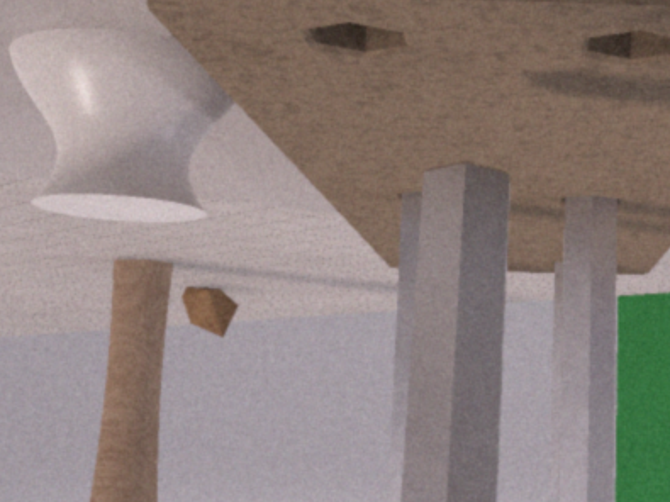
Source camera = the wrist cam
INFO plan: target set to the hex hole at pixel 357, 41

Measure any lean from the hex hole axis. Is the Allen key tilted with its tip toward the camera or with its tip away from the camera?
It's tilted 12° with its tip away from the camera.
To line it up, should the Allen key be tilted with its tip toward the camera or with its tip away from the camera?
Tilt it 12° with its tip toward the camera.
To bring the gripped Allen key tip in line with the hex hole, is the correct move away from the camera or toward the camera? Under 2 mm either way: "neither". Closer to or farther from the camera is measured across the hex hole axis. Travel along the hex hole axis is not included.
Toward
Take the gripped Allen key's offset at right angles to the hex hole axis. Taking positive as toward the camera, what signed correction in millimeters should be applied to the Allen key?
+5 mm
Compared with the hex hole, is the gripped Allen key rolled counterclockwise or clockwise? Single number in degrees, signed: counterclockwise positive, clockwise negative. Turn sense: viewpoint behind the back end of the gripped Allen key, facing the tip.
0
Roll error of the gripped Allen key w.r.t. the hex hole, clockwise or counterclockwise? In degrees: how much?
0 degrees
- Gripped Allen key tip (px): x=468, y=177
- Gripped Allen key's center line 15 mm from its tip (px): x=457, y=362
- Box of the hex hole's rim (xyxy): [307, 25, 406, 56]
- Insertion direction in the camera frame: [0.02, -0.98, 0.18]
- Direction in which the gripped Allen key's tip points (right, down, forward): [0.02, -0.93, 0.37]
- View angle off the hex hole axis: 73 degrees
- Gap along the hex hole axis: 0.009 m
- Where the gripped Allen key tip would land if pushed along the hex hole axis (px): x=472, y=64
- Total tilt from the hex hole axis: 12 degrees
